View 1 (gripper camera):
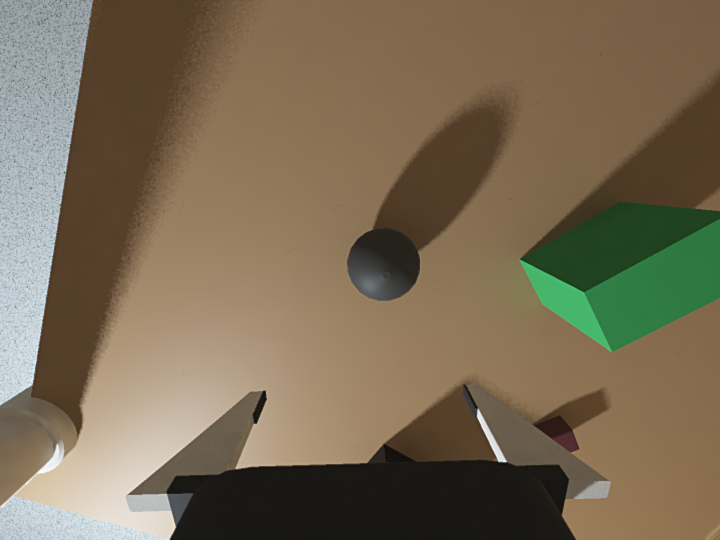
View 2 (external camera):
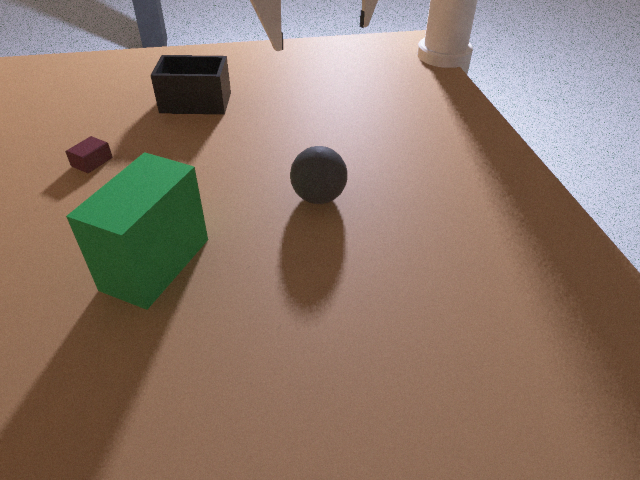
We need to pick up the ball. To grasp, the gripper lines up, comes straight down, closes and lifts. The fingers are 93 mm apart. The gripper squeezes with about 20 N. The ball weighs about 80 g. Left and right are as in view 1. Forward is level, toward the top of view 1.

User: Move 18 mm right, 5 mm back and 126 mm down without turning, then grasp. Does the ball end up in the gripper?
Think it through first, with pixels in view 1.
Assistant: Open fingertips: [328, 303] and [436, 299]
Their height above the table: 45 mm
Way in: clear.
The fingers overlap it by 3 mm from their tips.
They meet a corner or a slope.
That's too steep for friction to hold.
Answer: No.
